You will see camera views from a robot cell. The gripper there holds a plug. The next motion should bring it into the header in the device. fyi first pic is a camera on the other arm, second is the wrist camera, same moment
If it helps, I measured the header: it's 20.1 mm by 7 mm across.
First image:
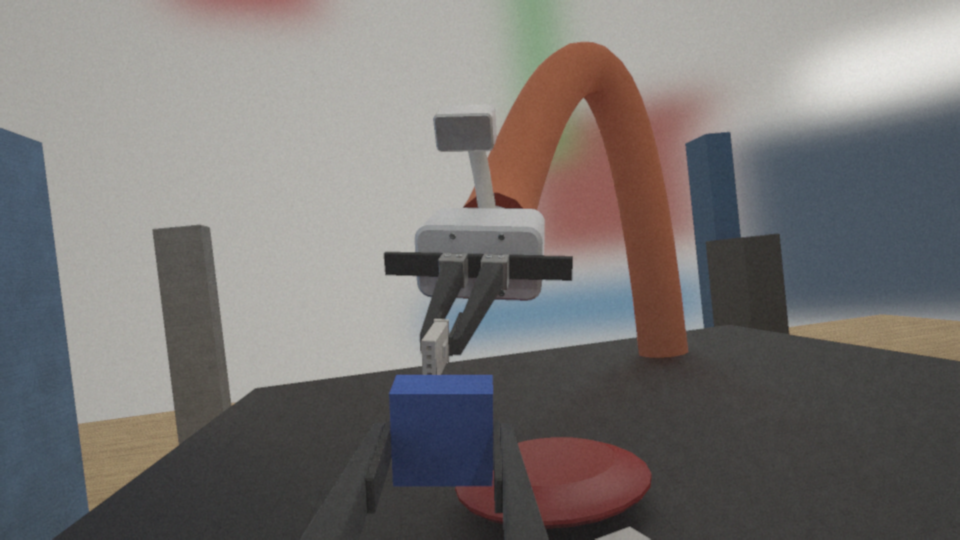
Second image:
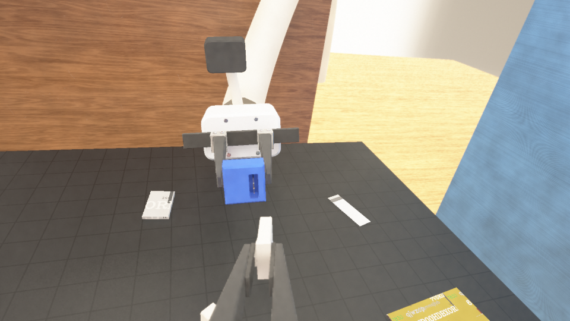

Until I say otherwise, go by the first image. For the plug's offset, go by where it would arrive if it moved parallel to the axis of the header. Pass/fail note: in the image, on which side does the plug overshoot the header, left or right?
Left
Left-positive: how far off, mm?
4 mm
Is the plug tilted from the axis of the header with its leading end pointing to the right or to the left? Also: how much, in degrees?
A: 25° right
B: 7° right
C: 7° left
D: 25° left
C
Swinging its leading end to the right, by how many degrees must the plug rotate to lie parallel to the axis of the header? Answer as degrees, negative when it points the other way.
7
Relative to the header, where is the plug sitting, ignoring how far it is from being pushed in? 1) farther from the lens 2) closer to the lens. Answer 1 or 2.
1
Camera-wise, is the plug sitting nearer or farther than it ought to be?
farther
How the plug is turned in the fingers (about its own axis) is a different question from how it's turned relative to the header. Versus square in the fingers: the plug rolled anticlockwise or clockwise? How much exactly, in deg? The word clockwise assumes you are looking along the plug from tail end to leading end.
0°
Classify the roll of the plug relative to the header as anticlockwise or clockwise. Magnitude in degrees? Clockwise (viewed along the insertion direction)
0°
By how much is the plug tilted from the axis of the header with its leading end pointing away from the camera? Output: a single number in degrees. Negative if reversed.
2
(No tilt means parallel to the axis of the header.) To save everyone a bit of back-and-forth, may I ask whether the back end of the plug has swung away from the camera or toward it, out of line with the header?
Toward
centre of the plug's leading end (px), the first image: (429, 361)
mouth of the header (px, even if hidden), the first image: (425, 420)
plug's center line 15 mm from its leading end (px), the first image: (436, 349)
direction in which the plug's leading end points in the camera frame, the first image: [-0.13, 0.23, -0.96]
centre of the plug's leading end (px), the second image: (266, 231)
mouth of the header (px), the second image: (253, 186)
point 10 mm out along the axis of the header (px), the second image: (254, 192)
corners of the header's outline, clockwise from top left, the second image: (248, 174), (257, 173), (259, 198), (250, 198)
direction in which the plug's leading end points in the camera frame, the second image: [-0.01, -0.34, 0.94]
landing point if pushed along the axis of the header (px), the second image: (260, 189)
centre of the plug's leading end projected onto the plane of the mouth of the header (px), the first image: (411, 428)
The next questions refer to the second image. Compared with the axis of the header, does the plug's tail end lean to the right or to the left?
left
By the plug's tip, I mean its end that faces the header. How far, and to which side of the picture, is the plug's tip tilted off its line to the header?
7° to the right
